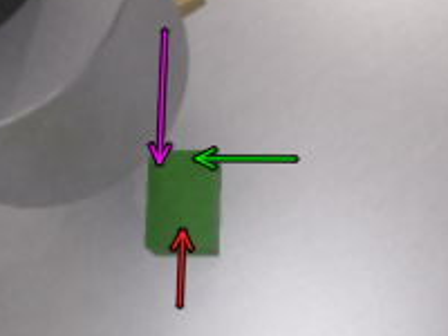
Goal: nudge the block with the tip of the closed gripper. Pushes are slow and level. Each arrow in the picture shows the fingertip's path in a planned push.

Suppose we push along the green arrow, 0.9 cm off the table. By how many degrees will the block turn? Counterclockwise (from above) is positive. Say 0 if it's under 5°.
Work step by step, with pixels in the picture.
The push goes from [295, 158] to [196, 158].
In the picture, it goes mostly left.
The center of mass is at [184, 204].
The push's line passes above the center of mass.
Pushing left, above the center of mass, turns it counterclockwise.
Answer: 38
